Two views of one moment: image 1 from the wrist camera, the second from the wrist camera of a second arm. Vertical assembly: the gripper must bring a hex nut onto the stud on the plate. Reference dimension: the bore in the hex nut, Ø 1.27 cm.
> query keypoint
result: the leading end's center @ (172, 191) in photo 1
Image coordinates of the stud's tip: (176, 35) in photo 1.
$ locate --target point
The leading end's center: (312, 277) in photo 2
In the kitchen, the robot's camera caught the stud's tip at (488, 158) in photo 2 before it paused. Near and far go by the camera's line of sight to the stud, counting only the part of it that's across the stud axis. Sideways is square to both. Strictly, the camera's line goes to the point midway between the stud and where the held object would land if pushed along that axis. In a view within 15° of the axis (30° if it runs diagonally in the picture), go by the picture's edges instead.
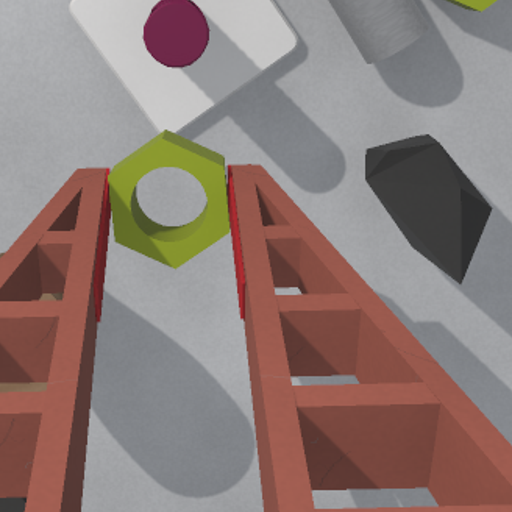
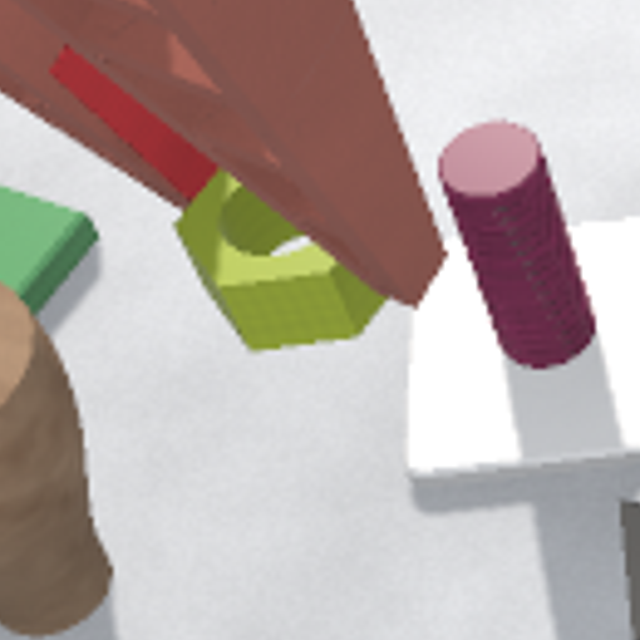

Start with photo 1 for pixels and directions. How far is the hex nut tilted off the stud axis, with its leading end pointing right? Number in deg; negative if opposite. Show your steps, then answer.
Leading end at (172, 191)
10 mm back along its center line: (169, 204)
If it were straight, that would be at (172, 205)
The difference has a component of 3.3 px left
At about 6.06 px/mm, that's 3.3 / 6.06 = 0.5 mm
Its rear end leans asin(0.5 / 10) = 3° that way, so its leading end points right
Answer: 3
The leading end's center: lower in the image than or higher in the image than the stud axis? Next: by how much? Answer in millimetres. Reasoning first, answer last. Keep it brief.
Leading end at (172, 191), stud at (176, 35)
Gap along the axis ≈ 7.6 mm
Pushed straight on, it lands at (172, 181)
Its miss has a component of 146.9 px toward the bottom of the picture
Scale that way ≈ 5.5 px/mm
Offset = 146.9 / 5.5 = 26.7 mm
Answer: Lower, 26.7 mm
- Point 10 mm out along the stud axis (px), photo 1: (176, 39)
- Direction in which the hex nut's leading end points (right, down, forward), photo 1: [0.05, -0.19, 0.98]
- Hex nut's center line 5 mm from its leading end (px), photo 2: (297, 245)
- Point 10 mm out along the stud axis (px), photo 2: (467, 95)
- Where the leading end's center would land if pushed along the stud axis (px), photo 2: (331, 323)
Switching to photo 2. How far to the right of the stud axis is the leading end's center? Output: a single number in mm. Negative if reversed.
-21.8
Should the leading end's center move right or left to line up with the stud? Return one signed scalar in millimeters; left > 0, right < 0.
-21.8
